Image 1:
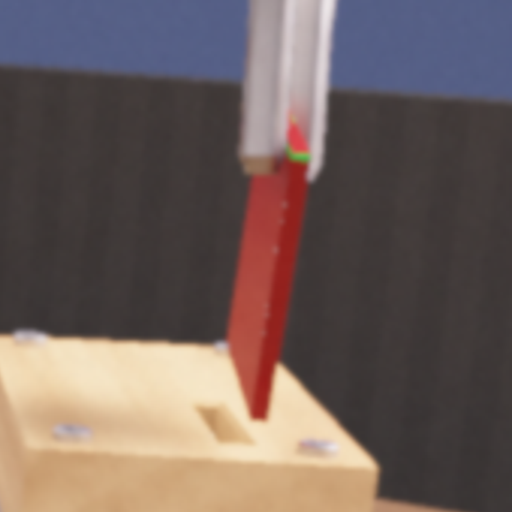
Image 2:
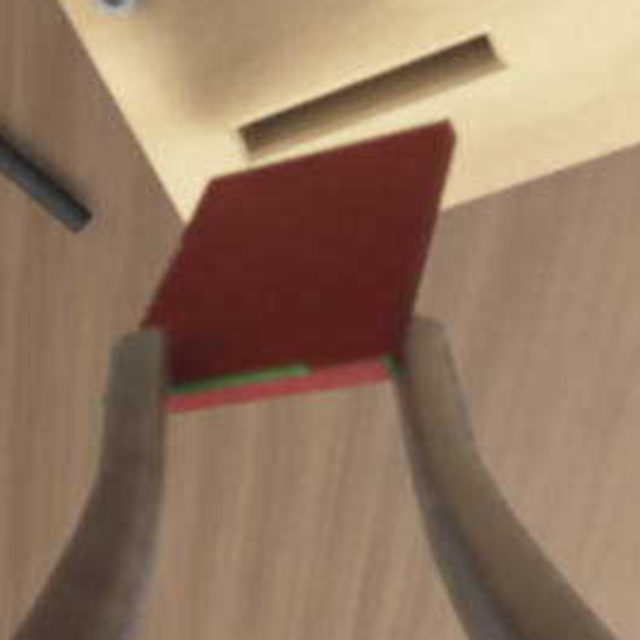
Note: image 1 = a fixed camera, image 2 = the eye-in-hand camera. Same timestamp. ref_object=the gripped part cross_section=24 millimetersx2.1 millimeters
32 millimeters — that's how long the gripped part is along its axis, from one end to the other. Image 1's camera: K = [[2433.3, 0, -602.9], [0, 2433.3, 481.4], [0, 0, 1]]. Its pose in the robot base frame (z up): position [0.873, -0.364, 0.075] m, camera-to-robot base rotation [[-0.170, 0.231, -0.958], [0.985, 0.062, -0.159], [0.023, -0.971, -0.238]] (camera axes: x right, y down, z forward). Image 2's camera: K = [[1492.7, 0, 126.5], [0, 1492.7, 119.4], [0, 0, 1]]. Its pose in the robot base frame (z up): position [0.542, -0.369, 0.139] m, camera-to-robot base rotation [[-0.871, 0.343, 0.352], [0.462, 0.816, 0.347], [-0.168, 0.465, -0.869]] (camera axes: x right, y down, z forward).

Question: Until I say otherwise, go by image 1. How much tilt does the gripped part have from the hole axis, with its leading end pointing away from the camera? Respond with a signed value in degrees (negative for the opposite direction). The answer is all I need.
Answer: 10
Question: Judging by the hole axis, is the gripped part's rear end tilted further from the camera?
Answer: no
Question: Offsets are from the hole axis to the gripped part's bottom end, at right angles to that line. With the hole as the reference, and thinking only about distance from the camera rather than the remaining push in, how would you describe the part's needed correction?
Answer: Further from the camera
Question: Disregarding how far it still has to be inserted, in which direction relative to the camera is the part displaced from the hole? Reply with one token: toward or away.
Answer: toward
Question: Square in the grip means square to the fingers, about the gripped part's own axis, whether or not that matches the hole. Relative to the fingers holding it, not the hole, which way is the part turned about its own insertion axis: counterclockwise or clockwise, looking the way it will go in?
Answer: Counterclockwise
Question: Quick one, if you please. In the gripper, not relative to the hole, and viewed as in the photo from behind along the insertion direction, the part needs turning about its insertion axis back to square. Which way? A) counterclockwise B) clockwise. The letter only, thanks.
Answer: B
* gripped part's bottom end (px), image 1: (246, 385)
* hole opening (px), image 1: (220, 421)
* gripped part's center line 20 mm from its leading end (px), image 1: (271, 224)
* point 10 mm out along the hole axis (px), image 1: (228, 340)
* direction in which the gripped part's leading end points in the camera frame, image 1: [-0.01, 0.91, 0.41]
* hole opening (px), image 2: (363, 98)
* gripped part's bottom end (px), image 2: (329, 157)
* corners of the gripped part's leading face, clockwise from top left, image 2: (209, 176), (449, 116), (458, 136), (219, 194)
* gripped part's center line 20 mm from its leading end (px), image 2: (277, 294)
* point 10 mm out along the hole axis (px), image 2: (360, 150)
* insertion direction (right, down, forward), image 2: [0.17, -0.47, 0.87]
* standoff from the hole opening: 5.4 mm
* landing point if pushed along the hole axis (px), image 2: (332, 129)
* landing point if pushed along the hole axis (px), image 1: (241, 428)
